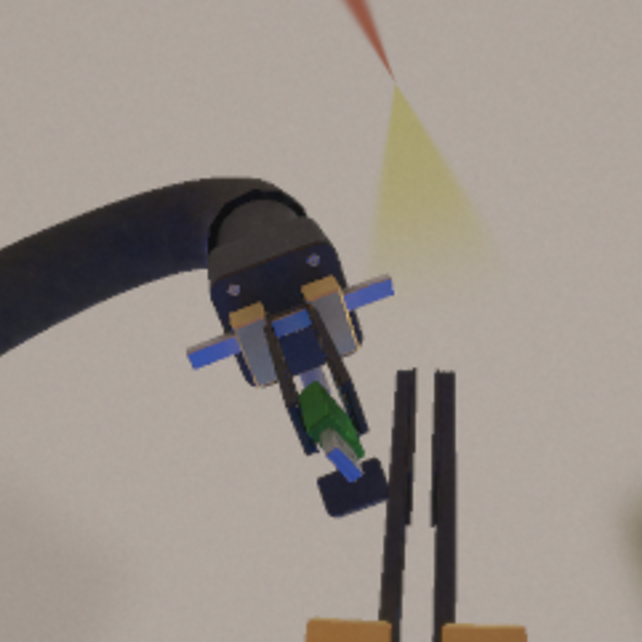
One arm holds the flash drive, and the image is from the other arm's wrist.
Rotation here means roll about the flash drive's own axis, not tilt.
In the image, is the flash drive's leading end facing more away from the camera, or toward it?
toward

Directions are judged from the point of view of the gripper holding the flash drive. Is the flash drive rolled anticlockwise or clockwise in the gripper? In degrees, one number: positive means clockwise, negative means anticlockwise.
19

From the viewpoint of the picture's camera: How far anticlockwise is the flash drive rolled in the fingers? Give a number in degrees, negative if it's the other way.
19
